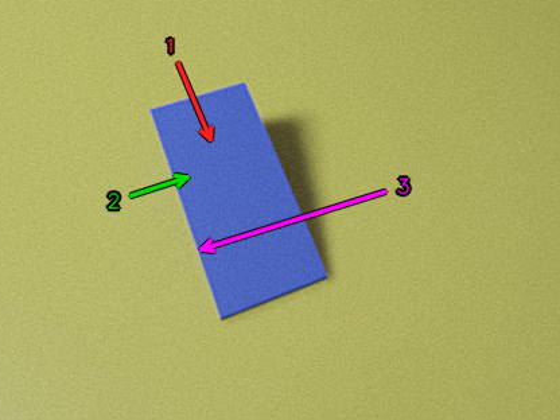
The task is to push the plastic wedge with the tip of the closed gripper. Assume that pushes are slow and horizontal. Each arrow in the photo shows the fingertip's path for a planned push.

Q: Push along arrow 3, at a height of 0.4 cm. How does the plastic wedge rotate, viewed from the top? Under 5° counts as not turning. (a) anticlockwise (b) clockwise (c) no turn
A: b
